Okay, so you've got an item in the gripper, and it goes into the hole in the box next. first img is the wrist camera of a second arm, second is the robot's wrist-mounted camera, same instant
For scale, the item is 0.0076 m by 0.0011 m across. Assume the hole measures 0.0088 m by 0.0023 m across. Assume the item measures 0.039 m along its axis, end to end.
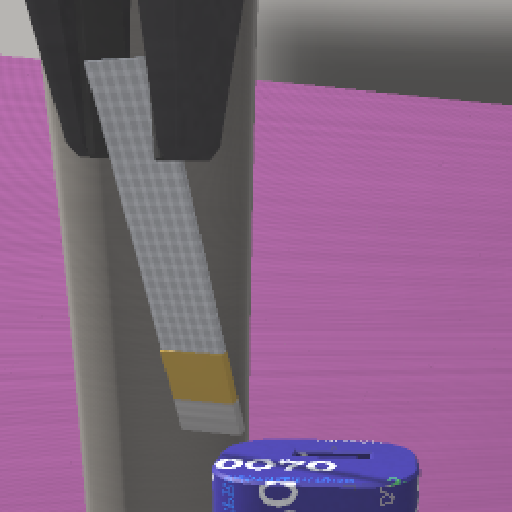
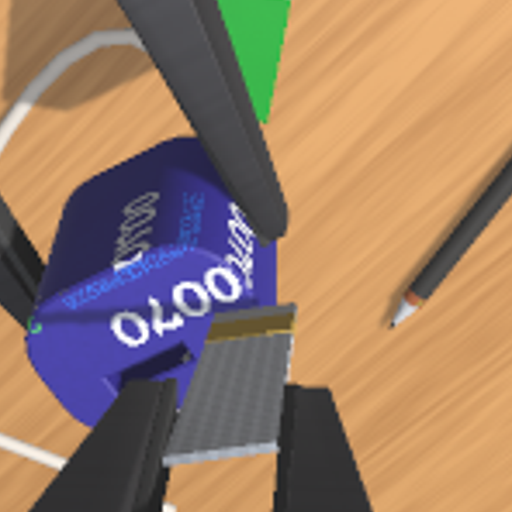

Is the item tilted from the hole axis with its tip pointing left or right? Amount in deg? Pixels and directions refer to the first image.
9° right
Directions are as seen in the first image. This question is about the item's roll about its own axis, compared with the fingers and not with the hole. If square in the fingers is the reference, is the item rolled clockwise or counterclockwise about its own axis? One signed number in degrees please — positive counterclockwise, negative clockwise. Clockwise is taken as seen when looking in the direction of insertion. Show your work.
Across its tip, its midline runs from (184, 426) to (242, 432)
Square in the fingers, that would run from (187, 423) to (239, 435)
So it's rolled about 10° counterclockwise
Final answer: 10
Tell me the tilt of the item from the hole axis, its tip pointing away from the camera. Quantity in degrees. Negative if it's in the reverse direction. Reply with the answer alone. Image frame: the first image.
17
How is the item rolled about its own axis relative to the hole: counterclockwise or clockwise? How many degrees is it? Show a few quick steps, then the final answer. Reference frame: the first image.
Across its tip, its midline runs from (184, 426) to (242, 432)
Matched to the hole, that would run from (179, 432) to (246, 426)
So it's rolled about 20° clockwise
Final answer: 20° clockwise
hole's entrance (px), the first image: (333, 454)
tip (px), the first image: (212, 429)
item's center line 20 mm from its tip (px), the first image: (171, 261)
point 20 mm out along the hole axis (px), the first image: (335, 281)
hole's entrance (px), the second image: (149, 369)
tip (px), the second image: (256, 313)
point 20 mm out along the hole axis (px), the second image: (127, 504)
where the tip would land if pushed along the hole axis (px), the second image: (257, 295)
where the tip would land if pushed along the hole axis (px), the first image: (213, 456)
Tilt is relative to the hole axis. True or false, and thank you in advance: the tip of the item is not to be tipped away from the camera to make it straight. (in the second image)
True
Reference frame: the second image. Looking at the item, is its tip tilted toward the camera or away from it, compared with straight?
away
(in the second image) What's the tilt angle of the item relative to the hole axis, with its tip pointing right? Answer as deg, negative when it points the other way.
4
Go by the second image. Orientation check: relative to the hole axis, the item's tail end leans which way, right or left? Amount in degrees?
4° left
